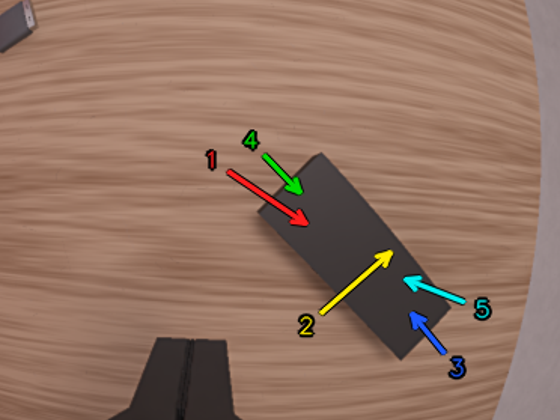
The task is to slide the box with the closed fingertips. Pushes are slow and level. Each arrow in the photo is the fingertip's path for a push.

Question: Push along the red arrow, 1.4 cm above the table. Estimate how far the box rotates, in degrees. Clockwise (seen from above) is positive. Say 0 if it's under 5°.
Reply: 0
